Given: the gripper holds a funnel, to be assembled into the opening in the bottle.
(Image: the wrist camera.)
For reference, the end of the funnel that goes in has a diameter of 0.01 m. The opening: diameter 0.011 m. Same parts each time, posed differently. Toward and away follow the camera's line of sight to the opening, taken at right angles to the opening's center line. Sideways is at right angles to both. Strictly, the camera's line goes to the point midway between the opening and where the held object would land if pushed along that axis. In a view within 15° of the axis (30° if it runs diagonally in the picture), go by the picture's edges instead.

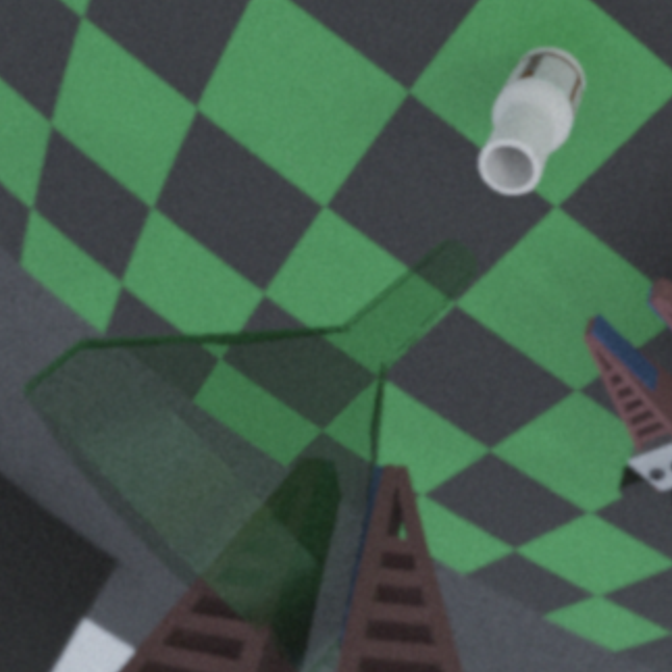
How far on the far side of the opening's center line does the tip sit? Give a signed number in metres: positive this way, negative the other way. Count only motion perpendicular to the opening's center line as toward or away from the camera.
-0.0036

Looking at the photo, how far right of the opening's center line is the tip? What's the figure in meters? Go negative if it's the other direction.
-0.0015
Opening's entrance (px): [509, 167]
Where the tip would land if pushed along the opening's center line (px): [508, 152]

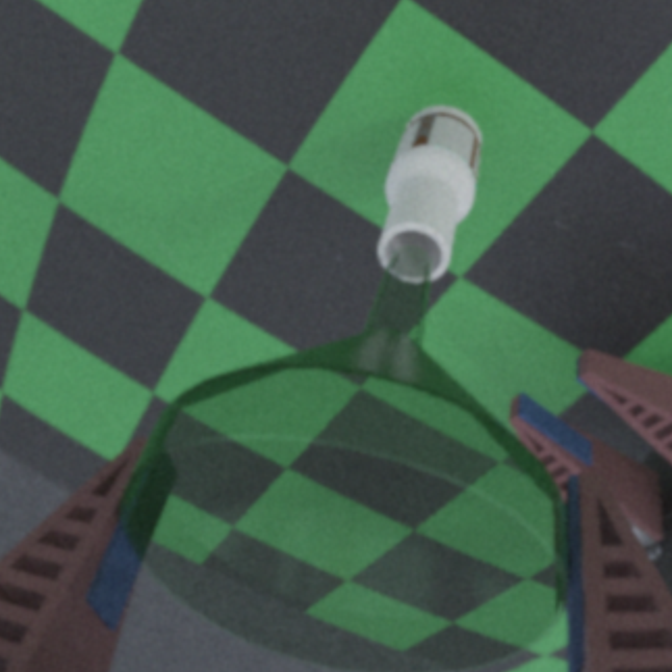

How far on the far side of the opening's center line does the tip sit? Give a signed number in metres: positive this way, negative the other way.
0.0000

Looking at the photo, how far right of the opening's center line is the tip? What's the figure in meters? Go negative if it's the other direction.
0.0000
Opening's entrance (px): [413, 254]
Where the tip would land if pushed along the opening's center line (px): [413, 254]

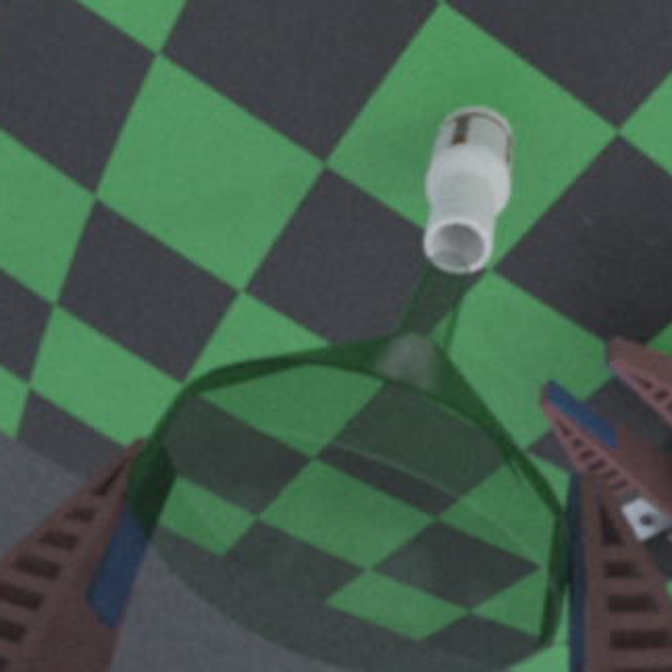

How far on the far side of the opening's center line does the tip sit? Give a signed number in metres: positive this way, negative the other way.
-0.0028

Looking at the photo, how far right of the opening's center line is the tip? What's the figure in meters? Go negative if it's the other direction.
-0.0009
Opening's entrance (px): [457, 246]
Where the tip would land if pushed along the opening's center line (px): [455, 233]

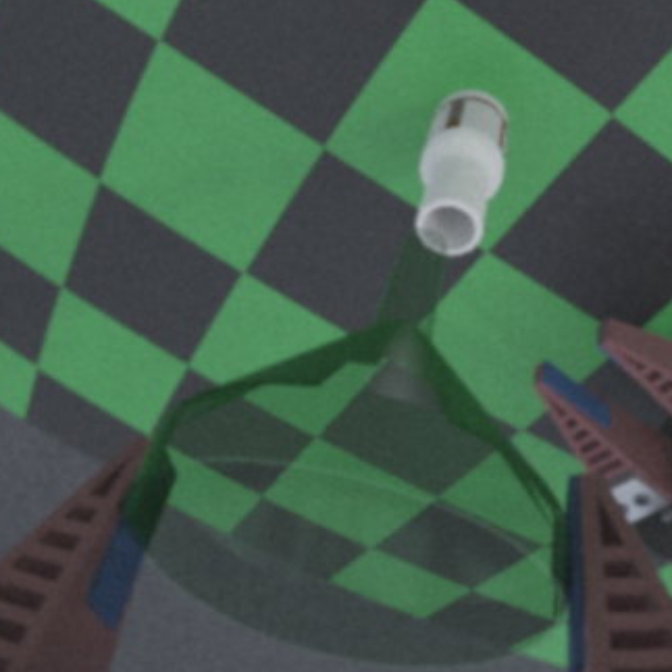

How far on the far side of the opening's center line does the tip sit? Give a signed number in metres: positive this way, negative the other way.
-0.0060

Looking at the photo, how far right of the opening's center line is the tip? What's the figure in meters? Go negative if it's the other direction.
-0.0037
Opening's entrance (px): [448, 228]
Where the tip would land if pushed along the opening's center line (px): [436, 200]

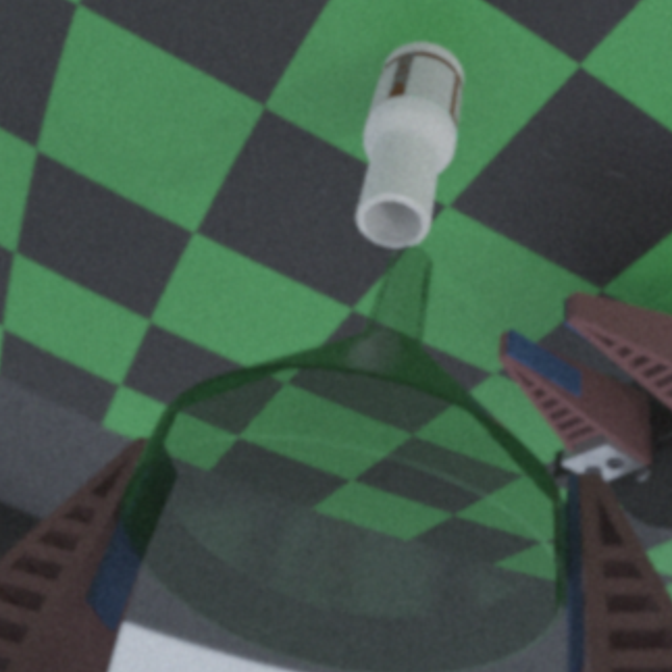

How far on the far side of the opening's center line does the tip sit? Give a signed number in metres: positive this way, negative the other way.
0.0055

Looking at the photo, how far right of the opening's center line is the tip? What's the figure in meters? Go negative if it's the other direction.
0.0047
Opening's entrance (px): [392, 222]
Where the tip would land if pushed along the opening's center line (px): [413, 247]

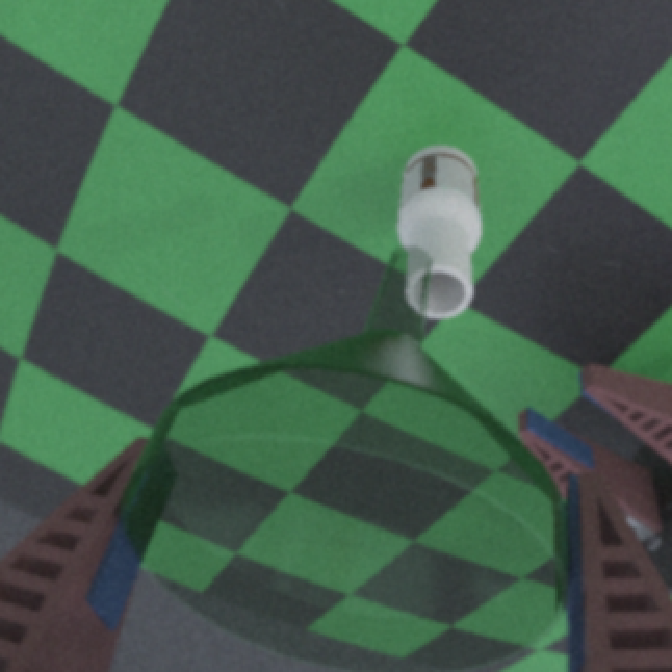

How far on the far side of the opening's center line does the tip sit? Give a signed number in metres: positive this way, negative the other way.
-0.0130

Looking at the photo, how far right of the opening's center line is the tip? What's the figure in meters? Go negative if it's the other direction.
-0.0056
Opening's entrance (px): [439, 293]
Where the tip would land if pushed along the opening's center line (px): [412, 239]

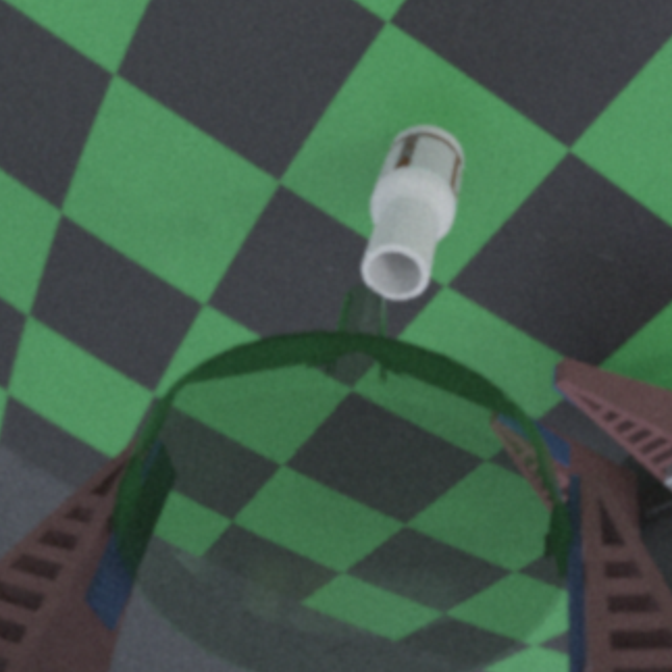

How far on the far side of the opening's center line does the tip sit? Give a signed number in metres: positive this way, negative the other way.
0.0016

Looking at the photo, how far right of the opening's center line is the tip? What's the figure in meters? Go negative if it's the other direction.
-0.0042
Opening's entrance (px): [394, 273]
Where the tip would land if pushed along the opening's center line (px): [373, 273]
